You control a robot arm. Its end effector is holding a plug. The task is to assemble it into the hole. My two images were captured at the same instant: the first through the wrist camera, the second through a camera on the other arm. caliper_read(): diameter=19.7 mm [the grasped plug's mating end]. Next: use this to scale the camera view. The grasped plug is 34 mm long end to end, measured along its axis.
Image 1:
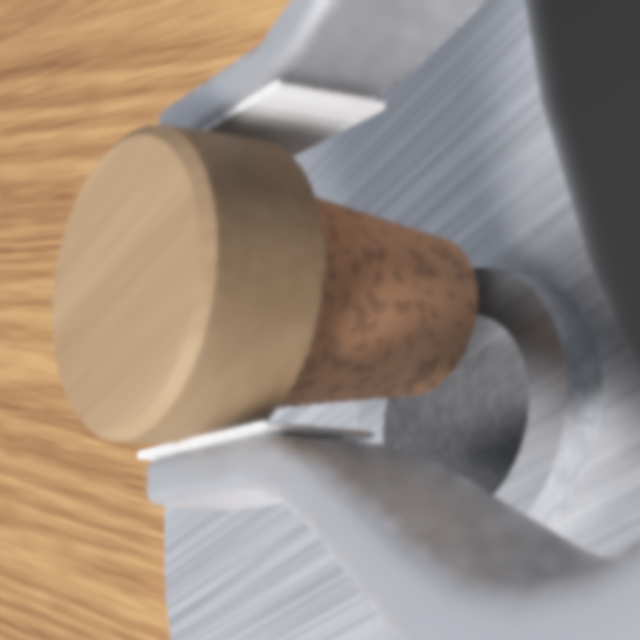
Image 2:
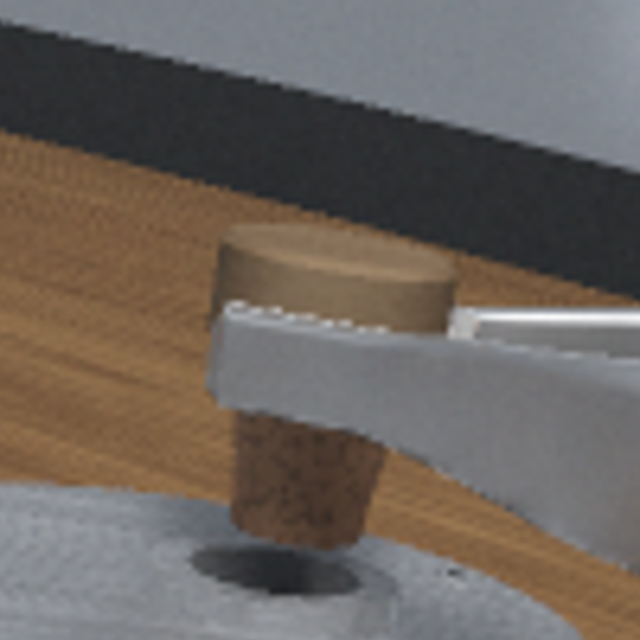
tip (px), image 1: [420, 317]
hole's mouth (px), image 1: [451, 418]
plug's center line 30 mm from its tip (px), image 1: [158, 290]
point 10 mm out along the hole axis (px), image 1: [367, 411]
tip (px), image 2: [295, 529]
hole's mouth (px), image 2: [275, 570]
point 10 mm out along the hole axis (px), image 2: [287, 486]
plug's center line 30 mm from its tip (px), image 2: [335, 280]
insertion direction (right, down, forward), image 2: [-0.14, 0.96, 0.26]
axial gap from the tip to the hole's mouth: 2.7 mm
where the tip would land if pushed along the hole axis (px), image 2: [292, 551]
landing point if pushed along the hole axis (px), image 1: [442, 320]

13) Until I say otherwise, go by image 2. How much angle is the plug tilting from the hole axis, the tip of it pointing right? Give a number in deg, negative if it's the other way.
-1

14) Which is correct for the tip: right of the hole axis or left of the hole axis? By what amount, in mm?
right, 1.6 mm

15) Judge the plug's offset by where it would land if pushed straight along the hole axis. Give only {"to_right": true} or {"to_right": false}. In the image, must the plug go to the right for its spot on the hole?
{"to_right": false}

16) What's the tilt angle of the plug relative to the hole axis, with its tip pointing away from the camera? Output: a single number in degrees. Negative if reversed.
1

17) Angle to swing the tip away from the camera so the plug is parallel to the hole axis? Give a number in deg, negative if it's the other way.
-1

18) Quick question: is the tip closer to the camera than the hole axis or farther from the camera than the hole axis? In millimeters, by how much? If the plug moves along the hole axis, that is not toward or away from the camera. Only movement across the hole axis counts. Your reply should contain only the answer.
farther, 10.0 mm

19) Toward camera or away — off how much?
10.0 mm away from the camera.

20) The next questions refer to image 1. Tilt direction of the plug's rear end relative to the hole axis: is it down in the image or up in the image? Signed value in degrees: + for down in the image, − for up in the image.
1

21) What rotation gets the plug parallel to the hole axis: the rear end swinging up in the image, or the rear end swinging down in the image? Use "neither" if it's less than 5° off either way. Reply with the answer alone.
neither
